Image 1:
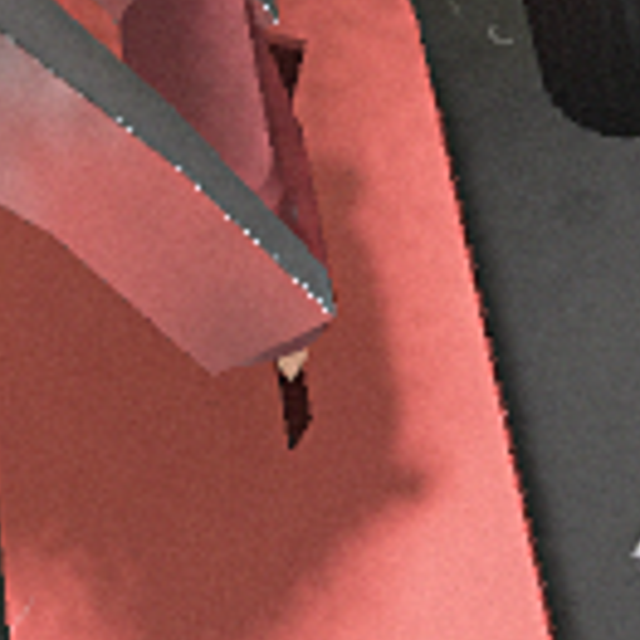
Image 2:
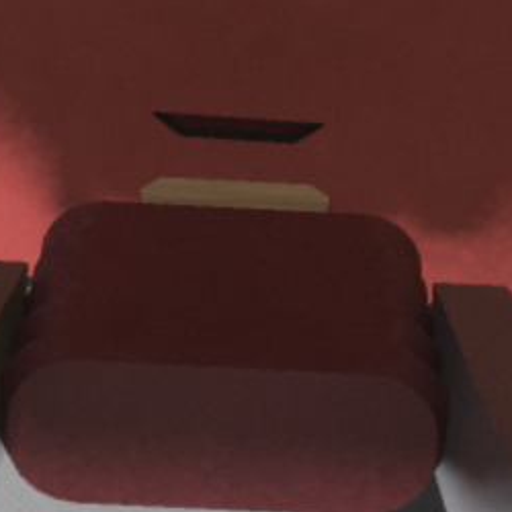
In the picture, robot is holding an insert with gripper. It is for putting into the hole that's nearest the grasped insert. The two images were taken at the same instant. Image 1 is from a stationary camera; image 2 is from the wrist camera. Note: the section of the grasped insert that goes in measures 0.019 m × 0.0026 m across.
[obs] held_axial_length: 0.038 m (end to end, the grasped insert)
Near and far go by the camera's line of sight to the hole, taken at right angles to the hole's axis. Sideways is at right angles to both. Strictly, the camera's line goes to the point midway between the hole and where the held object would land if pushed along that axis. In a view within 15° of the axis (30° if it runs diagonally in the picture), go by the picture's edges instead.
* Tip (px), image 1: (291, 319)
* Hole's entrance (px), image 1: (291, 377)
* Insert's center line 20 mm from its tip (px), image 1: (242, 204)
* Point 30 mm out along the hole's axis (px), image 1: (231, 209)
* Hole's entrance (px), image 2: (237, 128)
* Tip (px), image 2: (235, 190)
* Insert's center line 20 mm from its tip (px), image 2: (229, 300)
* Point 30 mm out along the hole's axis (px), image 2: (222, 292)
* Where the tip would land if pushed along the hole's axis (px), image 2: (239, 144)
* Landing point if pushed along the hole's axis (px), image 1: (309, 370)
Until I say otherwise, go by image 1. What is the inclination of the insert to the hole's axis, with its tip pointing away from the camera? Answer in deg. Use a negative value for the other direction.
-1
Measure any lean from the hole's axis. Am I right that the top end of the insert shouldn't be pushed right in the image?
No
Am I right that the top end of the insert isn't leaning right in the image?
Yes
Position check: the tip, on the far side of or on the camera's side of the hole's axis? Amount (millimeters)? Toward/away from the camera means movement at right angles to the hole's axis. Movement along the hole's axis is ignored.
0.0 mm
